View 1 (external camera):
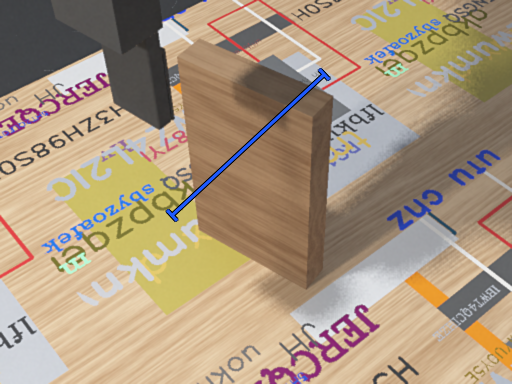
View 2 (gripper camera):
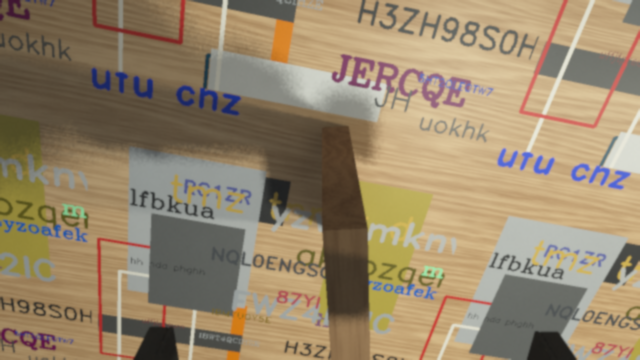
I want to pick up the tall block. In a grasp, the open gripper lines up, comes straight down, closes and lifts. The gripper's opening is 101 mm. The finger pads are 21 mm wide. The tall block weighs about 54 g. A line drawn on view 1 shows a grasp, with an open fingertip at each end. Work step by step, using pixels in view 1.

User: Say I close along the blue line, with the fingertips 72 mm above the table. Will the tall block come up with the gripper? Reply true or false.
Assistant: Open fingertips: (172, 215) and (324, 74)
Way in: clear.
The fingers overlap it by 33 mm from their tips.
Width at the pads: 14 mm
Once gripped, the pads press on it head-on.
Weight: about 54 g
Center of mass: (256, 172), 0 mm horizontally from the middle of where it's gripped
The pads can hold that.
Answer: true
